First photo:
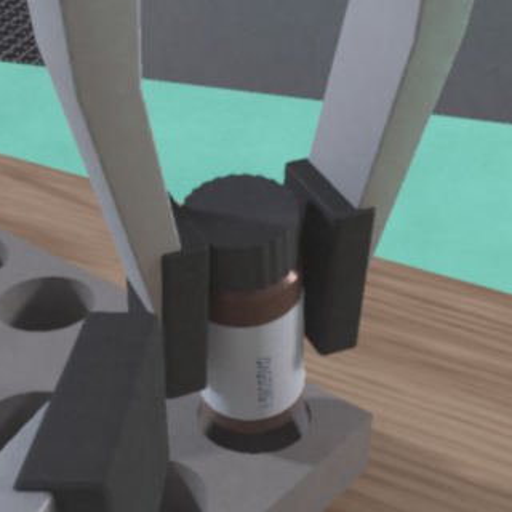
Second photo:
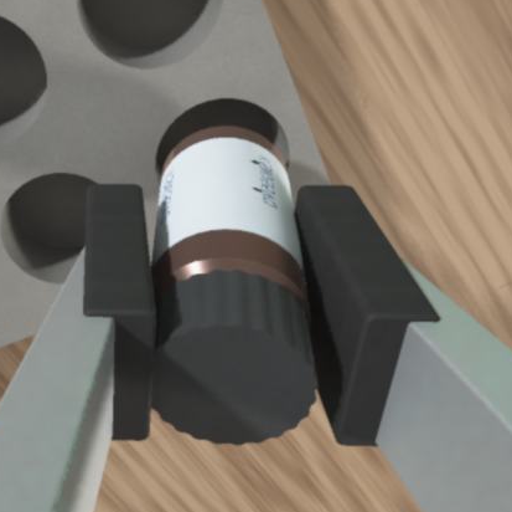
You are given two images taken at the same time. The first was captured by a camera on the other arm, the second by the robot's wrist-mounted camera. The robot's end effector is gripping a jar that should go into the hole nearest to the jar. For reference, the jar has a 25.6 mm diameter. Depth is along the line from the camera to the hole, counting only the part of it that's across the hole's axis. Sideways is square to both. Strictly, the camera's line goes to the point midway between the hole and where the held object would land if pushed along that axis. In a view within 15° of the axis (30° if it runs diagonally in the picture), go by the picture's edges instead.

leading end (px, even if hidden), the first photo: (253, 397)
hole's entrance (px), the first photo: (253, 414)
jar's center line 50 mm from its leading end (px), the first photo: (241, 245)
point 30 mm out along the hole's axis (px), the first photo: (255, 317)
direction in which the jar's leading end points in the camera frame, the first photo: [0.05, 0.68, 0.73]
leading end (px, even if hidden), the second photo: (223, 176)
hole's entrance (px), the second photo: (221, 162)
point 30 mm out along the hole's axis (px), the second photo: (247, 224)
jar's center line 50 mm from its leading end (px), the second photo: (226, 341)
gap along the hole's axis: 6.4 mm
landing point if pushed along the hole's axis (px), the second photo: (218, 165)
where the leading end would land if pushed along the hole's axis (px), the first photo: (252, 417)

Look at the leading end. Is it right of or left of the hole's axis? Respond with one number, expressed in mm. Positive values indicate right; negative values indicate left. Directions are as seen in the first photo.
-0.3

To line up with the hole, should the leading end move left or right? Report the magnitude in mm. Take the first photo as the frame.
right, 0.3 mm

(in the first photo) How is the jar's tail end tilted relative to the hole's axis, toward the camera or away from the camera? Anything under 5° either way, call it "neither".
toward

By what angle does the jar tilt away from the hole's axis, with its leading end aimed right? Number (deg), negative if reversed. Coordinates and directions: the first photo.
3

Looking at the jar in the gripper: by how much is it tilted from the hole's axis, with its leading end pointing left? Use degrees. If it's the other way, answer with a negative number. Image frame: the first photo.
-3

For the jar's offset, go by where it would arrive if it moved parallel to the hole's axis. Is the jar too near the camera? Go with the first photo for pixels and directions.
Yes

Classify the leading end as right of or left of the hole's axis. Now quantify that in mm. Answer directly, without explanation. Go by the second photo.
left, 0.8 mm

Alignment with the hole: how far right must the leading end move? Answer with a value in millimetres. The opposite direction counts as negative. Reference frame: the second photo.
0.8
